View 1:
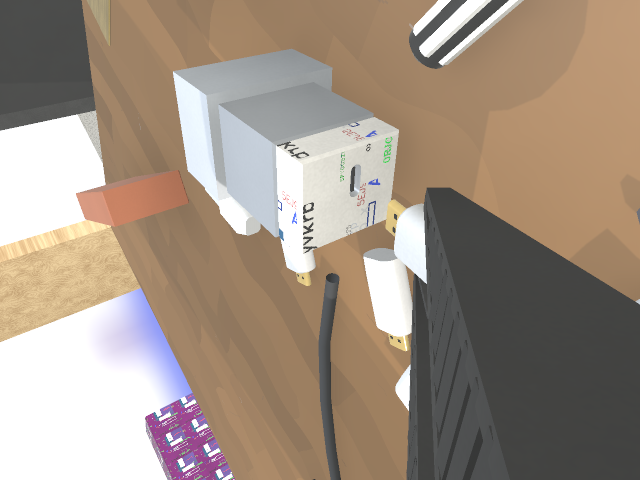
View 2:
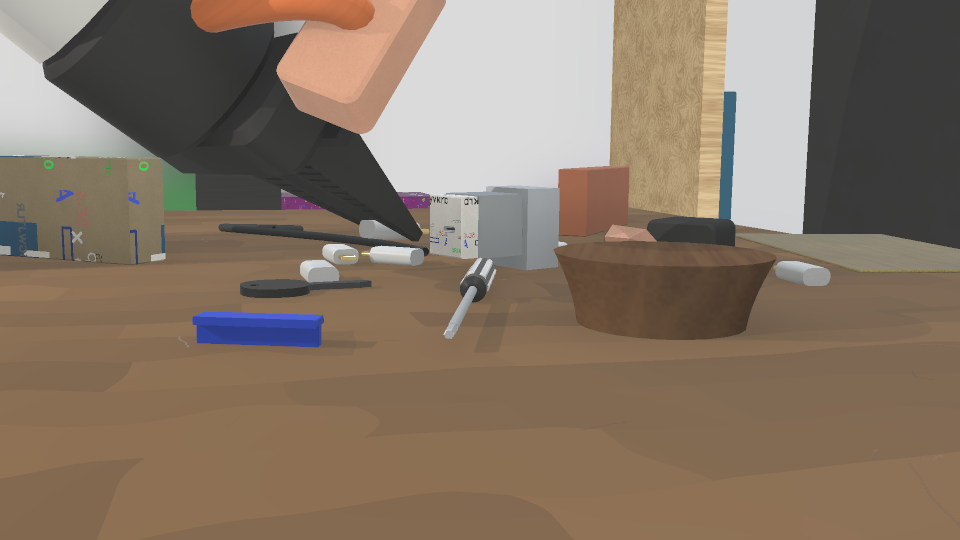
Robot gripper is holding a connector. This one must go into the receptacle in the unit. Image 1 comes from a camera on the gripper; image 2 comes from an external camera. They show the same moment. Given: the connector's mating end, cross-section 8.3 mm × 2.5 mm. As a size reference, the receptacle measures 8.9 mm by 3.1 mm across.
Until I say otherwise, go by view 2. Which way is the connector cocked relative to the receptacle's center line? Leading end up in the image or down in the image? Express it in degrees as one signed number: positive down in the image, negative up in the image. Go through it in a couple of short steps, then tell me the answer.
Leading end at [424, 231]
30 mm back along its center line: [370, 229]
If it were straight, that would be at [370, 234]
The difference has a component of 5.5 px up in the image
At about 2.22 px/mm, that's 5.5 / 2.22 = 2.5 mm
Its tail end leans asin(2.5 / 30) = 5° that way, so its leading end points down in the image
=> 5

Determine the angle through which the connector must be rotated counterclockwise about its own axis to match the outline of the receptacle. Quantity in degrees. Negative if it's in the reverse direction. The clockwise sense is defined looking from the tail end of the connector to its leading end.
-1

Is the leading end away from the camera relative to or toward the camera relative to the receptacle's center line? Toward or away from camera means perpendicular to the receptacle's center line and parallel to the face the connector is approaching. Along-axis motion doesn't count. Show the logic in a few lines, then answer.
View 2: leading end at [424, 231], receptacle at [449, 229]
View 1: leading end at [390, 214], receptacle at [355, 181]
Let g be the gap along the axis, d the offset away from view 2's camera, and s the offset downward in view 2
s ≈ 0.1 mm
In view 2 it looks 11.7 mm out along the axis: 0.79 g + 0.61 d = 11.7
In view 1 it looks 1.9 mm across the axis (down is positive): 0.67 d - 0.75 s = 1.9
Solving: g = 12.5 mm, d = 2.9 mm
=> Away
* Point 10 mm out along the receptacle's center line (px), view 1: [382, 199]
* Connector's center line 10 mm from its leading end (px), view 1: [418, 237]
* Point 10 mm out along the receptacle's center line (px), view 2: [432, 230]
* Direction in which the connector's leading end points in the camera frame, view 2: [0.78, 0.01, 0.63]
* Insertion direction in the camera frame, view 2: [0.77, -0.08, 0.63]
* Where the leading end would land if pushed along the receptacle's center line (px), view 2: [445, 229]
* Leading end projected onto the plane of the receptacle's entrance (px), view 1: [356, 190]

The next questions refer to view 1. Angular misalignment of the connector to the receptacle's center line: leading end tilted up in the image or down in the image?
Up

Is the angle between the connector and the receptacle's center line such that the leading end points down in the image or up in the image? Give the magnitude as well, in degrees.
Up, 4°

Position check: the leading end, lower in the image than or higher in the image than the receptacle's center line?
Lower

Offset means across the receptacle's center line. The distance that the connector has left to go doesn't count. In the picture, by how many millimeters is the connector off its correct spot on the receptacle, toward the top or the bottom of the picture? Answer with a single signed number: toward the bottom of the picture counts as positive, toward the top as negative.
+1.8 mm
